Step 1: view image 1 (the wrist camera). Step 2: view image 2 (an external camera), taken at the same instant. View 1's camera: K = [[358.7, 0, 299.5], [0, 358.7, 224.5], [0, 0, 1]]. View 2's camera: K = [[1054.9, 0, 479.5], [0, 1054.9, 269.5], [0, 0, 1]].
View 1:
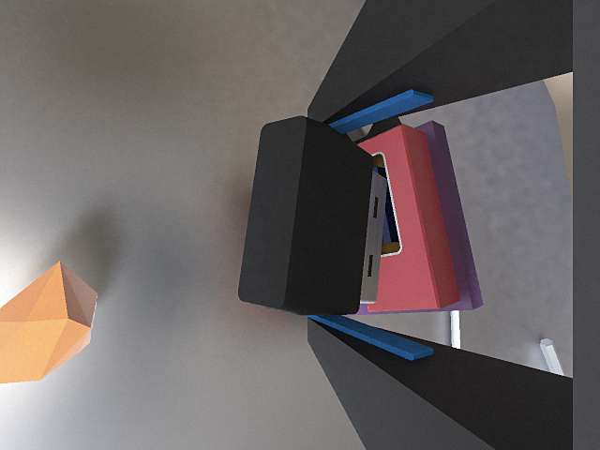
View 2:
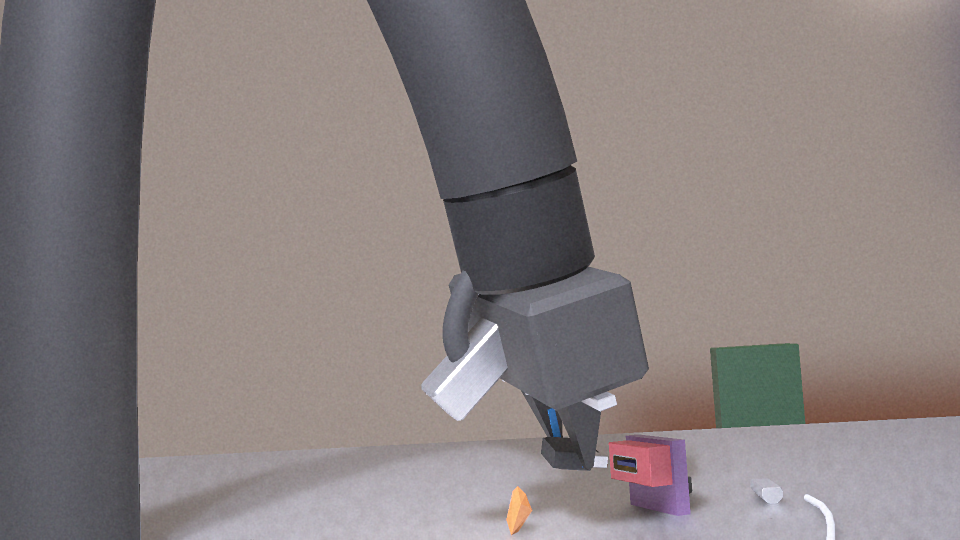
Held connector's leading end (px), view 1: (366, 238)
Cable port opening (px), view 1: (379, 204)
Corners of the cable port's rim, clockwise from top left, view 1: (358, 161), (382, 152), (401, 251), (375, 255)
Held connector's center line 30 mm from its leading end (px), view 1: (277, 210)
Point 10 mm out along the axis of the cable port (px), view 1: (358, 203)
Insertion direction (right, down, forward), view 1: [0.70, 0.00, 0.71]
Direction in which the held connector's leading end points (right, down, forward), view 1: [0.62, 0.18, 0.76]
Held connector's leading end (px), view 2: (600, 455)
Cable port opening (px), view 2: (624, 464)
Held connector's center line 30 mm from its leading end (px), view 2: (550, 452)
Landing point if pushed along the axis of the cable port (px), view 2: (632, 451)
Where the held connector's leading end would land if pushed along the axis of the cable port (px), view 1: (411, 236)

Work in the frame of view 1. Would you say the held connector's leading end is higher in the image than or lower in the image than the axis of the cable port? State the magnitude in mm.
Lower, 8.7 mm

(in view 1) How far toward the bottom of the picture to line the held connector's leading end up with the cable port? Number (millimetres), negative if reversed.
-8.7

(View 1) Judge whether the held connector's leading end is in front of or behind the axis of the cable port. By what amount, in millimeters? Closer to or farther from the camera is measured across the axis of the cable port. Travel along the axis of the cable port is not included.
In front, 10.3 mm

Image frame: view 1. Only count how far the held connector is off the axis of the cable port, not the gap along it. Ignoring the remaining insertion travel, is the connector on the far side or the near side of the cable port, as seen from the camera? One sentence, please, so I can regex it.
It is on the near side.

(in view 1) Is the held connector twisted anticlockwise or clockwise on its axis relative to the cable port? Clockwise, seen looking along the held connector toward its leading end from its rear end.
Clockwise

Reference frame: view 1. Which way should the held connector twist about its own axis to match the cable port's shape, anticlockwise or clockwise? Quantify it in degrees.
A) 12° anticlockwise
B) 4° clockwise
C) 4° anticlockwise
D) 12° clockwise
A

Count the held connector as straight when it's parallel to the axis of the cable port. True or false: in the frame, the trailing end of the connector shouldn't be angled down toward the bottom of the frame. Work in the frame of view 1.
False

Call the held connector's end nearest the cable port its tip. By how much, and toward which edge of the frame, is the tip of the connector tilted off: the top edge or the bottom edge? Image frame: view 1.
11° toward the bottom edge

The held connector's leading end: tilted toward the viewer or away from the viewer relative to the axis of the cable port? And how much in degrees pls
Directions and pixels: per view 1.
Away, 5°
